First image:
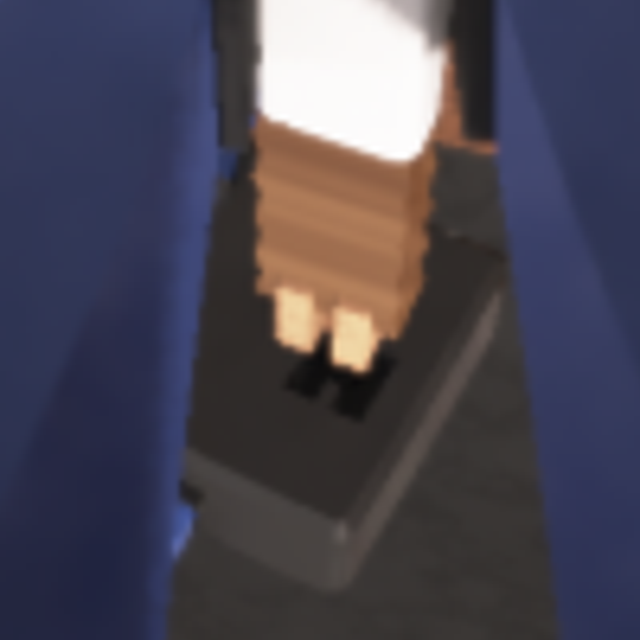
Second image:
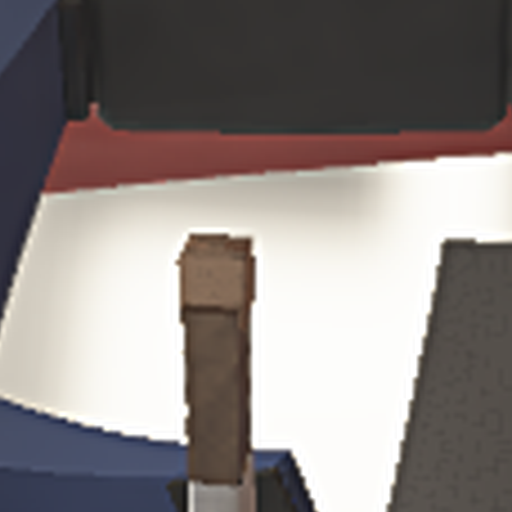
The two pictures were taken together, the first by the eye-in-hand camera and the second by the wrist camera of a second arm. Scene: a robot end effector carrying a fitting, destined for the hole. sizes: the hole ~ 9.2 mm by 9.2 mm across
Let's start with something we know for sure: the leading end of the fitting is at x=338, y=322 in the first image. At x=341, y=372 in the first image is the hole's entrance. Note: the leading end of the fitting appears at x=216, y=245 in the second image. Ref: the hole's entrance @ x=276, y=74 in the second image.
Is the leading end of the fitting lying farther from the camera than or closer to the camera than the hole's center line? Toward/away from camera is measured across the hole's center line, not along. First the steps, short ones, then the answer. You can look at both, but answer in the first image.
The first image: tip at x=338, y=322, hole at x=341, y=372
The second image: tip at x=216, y=245, hole at x=276, y=74
Let g be the gap along the axis, d the offset away from the first image's camera, and s the offset to the right in the first image
s ≈ -0.8 mm
In the first image it looks 4.7 mm out along the axis: 0.5 g + 0.87 d = 4.7
In the second image it looks 21.7 mm out along the axis: 0.96 g + 0.11 d - 0.26 s = 21.7
Solving: g = 23.3 mm, d = -8.0 mm
So: closer
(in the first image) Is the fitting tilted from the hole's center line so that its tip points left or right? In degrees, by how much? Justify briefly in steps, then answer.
Tip at x=338, y=322
30 mm back along its center line: x=348, y=123
If it were straight, that would be at x=359, y=127
The difference has a component of 12.0 px left
At about 12.64 px/mm, that's 12.0 / 12.64 = 0.9 mm
Its rear end leans asin(0.9 / 30) = 2° that way, so its tip points right
So: 2° right
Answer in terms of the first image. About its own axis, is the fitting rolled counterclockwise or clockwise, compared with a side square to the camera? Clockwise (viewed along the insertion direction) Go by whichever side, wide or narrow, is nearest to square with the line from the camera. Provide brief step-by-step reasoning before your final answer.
Across its tip, its midline runs from x=298, y=308 to x=379, y=336
Square to the camera, that would run from x=295, y=320 to x=381, y=324
So it's rolled about 20° clockwise
So: clockwise
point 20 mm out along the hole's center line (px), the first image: x=352, y=272
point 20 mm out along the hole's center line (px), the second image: x=277, y=229
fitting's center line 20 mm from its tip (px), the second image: x=219, y=383
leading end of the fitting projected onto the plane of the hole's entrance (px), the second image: x=212, y=68
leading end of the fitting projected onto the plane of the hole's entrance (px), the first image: x=326, y=436
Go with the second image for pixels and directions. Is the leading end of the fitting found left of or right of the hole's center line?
left
